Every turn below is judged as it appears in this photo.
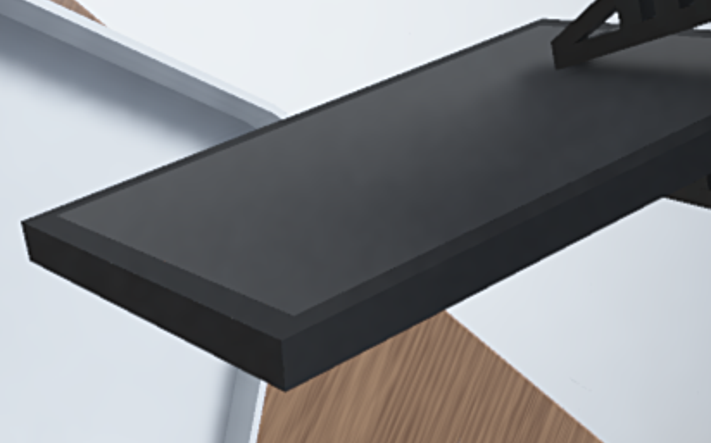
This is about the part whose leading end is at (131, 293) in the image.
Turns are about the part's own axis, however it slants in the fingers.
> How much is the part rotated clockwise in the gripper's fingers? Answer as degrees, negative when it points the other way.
20
